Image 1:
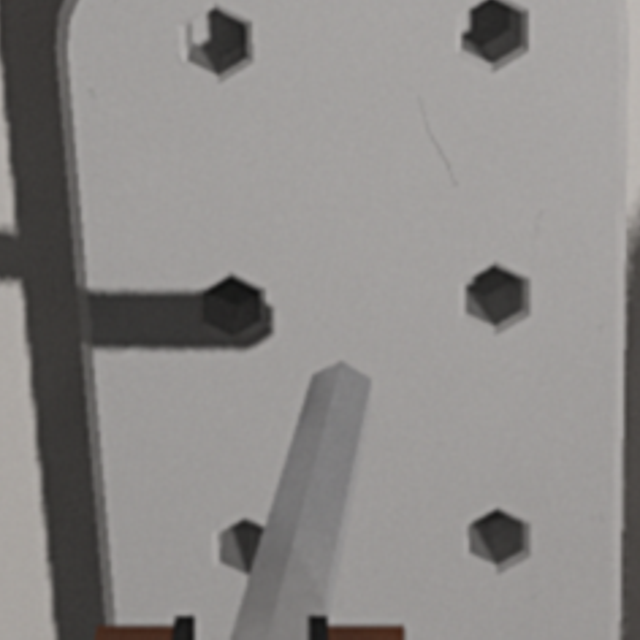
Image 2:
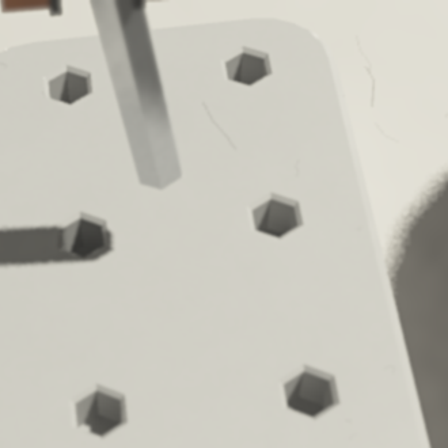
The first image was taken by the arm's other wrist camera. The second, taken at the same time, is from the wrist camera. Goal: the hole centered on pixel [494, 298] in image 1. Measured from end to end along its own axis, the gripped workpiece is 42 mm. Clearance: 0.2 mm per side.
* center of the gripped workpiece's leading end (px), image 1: [342, 390]
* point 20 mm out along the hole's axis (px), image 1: [540, 431]
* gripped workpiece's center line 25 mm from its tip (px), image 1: [285, 612]
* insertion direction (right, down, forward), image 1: [0.00, -0.21, 0.98]
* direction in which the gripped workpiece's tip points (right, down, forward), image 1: [0.16, -0.19, 0.97]
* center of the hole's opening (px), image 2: [275, 215]
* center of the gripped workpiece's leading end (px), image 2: [160, 172]
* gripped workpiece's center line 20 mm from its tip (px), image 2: [125, 32]
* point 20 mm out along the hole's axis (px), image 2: [293, 92]
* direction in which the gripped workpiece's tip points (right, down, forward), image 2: [0.25, 0.48, 0.84]
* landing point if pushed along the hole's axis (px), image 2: [160, 236]
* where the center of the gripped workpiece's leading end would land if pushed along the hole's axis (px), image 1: [337, 319]
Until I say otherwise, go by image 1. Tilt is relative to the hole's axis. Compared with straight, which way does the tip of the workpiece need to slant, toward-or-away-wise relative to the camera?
Toward the camera
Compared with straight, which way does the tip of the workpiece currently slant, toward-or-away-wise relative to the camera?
Away from the camera
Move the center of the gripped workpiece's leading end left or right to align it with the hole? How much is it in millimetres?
right, 13.2 mm
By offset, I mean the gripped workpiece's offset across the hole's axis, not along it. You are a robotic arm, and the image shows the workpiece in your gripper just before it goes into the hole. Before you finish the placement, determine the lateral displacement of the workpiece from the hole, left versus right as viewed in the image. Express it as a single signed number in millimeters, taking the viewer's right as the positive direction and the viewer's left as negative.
-13.2 mm
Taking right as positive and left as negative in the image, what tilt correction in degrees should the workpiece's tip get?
-9°
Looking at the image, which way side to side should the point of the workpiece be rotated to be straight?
Left
